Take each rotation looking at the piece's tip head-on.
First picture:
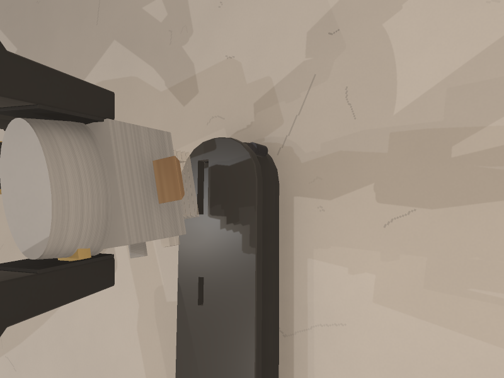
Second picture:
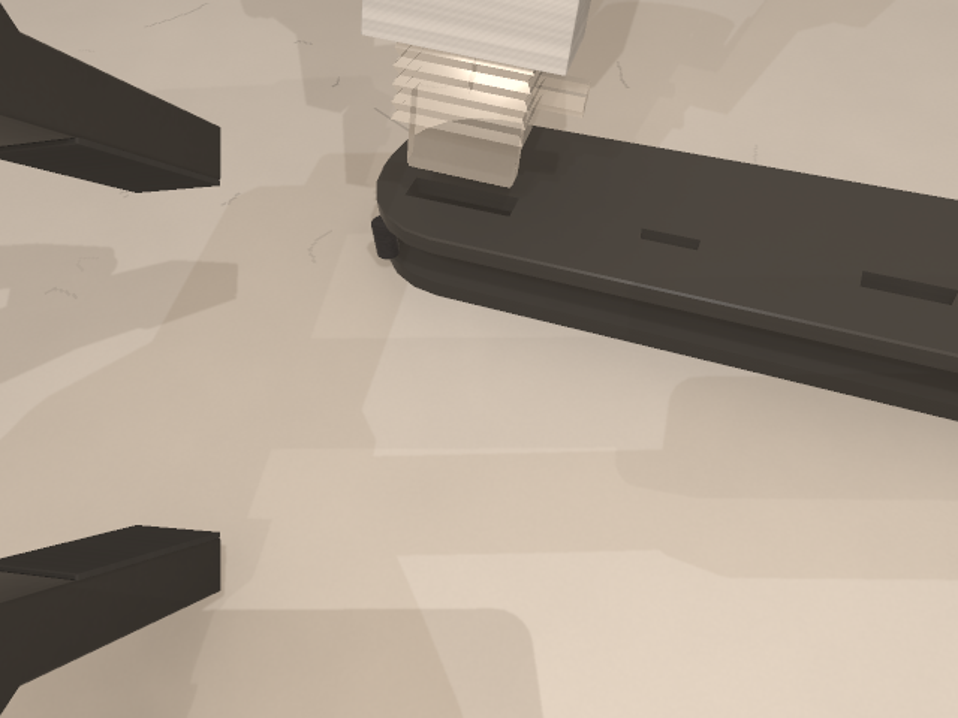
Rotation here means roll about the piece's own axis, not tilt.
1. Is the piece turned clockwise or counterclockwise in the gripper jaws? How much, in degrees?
clockwise, 10°
